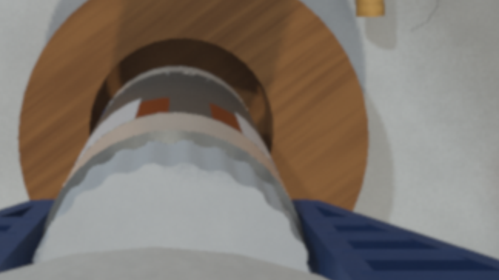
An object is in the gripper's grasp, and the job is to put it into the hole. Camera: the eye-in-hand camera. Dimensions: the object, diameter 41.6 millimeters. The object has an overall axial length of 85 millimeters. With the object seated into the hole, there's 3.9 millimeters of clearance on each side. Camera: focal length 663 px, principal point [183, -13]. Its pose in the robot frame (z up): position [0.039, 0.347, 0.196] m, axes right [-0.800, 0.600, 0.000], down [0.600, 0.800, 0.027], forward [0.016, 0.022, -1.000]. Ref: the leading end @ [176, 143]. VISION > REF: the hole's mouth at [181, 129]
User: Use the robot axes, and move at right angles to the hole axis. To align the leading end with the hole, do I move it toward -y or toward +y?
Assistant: -y

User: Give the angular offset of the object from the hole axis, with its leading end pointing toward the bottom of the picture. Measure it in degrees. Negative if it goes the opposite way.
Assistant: 0

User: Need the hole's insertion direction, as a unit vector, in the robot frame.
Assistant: [0.00, 0.00, -1.00]

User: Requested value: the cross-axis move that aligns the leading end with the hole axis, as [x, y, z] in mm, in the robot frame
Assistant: [-2.8, -1.7, 0.0]

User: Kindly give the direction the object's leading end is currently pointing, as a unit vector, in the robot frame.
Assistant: [0.00, 0.00, -1.00]

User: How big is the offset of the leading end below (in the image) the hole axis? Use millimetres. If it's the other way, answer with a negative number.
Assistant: +3
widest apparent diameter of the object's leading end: 142 px
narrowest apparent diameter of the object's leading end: 140 px
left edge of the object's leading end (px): [105, 143]
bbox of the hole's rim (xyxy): [89, 38, 273, 221]
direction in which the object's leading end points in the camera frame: [0.00, -0.02, 1.00]
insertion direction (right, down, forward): [0.00, -0.03, 1.00]
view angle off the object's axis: 15 degrees
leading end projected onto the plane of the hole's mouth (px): [176, 141]
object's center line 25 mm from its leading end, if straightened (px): [175, 173]
